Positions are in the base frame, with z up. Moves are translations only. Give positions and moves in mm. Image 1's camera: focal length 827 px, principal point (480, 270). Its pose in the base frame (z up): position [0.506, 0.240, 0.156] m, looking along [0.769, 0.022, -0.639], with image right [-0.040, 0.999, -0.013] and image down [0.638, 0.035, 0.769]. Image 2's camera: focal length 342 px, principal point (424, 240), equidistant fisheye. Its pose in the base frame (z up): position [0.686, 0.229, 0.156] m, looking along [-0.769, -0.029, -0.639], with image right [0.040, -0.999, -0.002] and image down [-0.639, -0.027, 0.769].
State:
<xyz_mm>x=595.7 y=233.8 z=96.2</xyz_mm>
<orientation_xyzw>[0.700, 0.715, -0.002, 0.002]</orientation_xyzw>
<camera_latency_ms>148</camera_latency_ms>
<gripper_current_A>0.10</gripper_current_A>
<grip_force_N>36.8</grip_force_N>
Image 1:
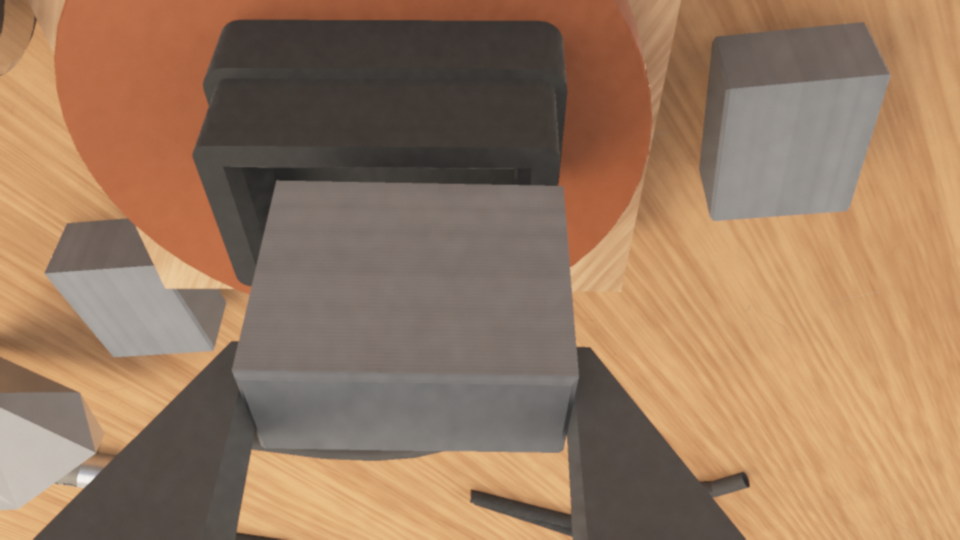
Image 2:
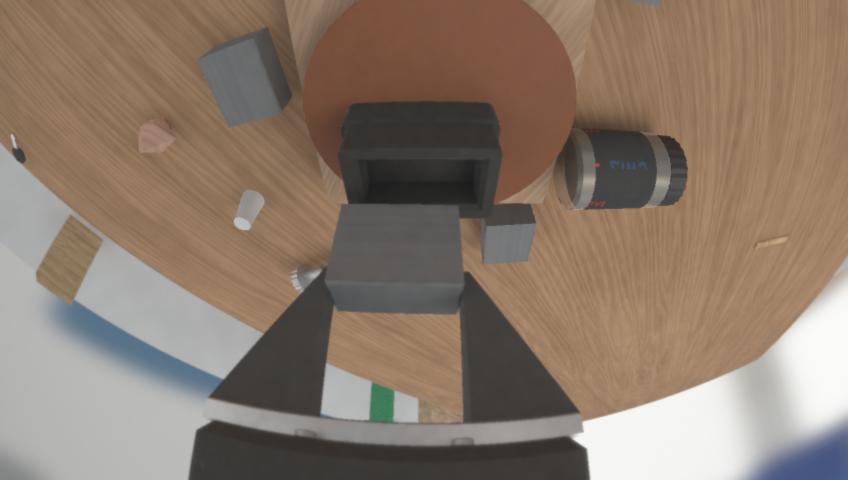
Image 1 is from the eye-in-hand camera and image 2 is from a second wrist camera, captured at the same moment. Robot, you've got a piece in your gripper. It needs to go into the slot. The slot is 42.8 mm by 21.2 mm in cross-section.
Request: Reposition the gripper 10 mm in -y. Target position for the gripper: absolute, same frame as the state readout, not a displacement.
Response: x=595.7 y=223.8 z=96.2

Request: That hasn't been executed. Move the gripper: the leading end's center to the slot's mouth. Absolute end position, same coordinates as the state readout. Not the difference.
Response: x=605.1 y=227.0 z=87.8
